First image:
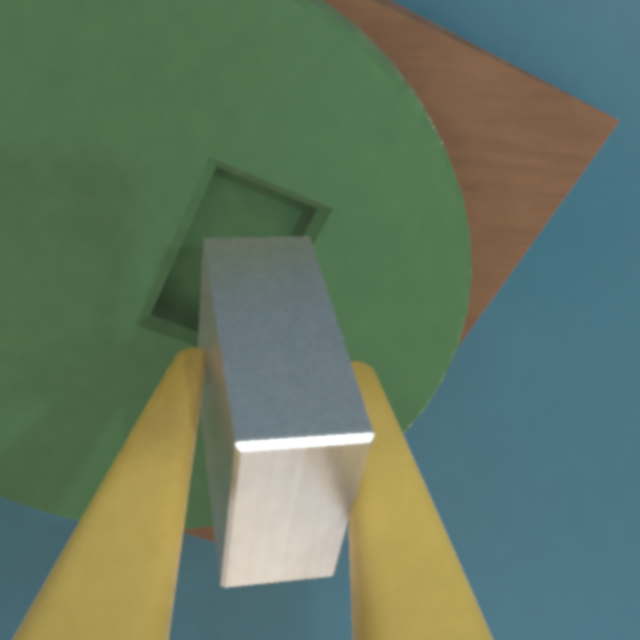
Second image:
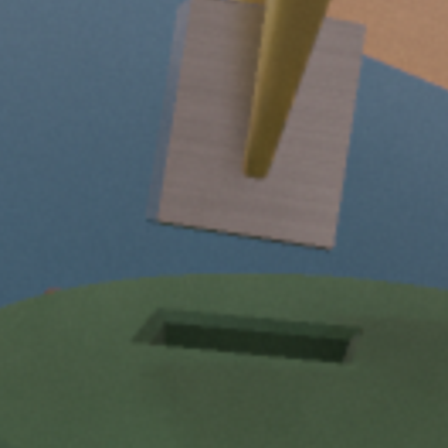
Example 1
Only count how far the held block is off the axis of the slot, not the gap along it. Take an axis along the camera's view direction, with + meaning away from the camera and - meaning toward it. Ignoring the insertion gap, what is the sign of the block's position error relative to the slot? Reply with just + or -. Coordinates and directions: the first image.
-
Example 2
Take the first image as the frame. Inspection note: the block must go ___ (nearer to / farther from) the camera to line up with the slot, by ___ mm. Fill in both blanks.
Farther from, 2.5 mm
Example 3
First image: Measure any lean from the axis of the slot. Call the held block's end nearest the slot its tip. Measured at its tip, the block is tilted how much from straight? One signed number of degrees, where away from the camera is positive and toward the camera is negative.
-8°
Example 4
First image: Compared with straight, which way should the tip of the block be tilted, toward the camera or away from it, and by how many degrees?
Away from the camera, 8°
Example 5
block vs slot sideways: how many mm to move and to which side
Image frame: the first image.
4.0 mm, left
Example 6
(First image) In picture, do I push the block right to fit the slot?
No
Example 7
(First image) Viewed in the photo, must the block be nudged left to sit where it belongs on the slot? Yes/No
Yes
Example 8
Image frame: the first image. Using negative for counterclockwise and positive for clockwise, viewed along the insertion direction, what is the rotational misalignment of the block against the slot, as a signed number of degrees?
-19°
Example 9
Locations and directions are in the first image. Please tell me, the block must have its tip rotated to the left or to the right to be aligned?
To the right.
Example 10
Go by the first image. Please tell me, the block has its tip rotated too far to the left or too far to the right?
Too far to the left.
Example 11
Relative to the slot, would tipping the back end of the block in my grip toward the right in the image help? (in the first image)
No
